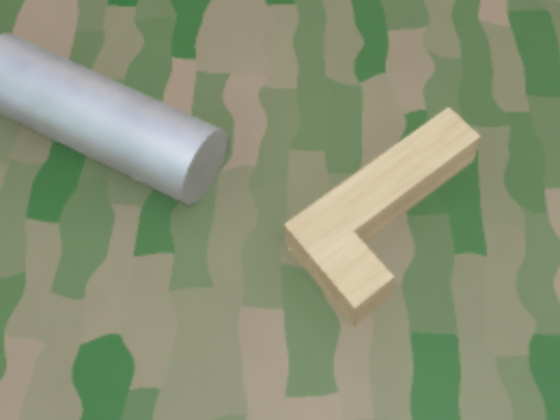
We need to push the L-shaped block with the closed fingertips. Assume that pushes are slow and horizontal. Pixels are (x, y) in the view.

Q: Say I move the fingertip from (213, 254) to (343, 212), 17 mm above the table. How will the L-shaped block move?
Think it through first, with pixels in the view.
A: In the view, it goes mostly right.
The center of mass is at (378, 208). Projected to the push's height, it's at (378, 202).
The push's line passes through the center of mass.
Pushing right, through the center of mass, slides it with almost no turn.
Answer: It slides along with almost no turn.
